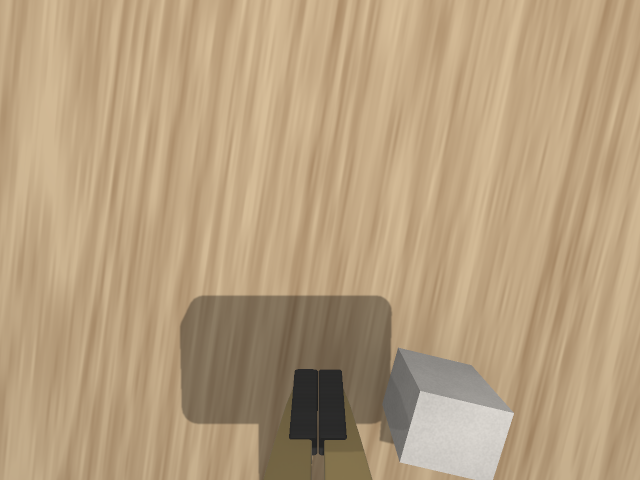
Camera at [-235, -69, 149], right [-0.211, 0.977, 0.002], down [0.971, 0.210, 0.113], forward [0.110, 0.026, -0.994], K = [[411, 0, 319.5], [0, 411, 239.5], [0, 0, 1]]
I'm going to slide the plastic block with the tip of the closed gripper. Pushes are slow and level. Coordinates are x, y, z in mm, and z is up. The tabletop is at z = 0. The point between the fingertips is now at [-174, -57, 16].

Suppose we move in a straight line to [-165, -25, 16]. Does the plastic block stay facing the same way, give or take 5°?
No.

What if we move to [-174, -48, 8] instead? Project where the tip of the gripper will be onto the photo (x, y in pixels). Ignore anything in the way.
[342, 372]

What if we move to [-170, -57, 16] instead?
[315, 389]

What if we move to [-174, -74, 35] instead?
[260, 394]
